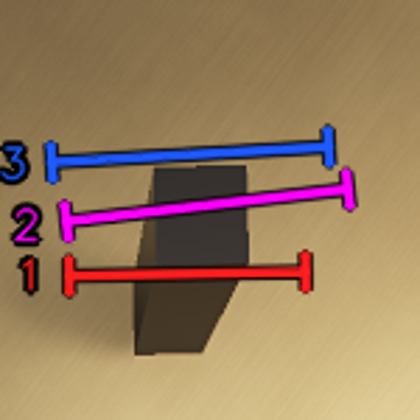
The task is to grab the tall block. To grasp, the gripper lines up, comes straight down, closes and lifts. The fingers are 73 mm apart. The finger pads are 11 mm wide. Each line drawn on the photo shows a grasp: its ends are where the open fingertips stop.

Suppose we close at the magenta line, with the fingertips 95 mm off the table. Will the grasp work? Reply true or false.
false
